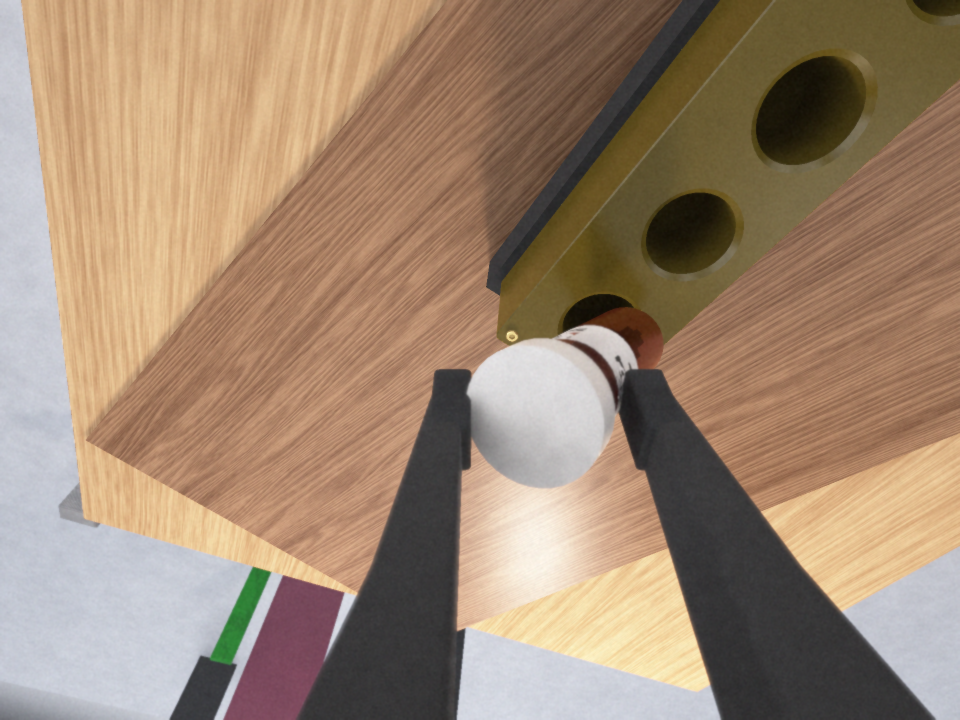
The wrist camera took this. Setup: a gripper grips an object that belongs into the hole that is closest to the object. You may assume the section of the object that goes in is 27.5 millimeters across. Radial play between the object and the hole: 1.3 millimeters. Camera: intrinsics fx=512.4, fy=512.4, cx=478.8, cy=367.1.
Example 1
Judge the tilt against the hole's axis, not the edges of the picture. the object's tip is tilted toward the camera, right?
no
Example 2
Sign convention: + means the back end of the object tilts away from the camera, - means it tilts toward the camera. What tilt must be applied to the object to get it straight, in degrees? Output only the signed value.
+28.3
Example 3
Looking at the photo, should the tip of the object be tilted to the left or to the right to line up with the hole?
To the left.
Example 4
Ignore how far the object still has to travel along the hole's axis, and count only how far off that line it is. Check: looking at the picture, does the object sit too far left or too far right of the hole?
Too far right
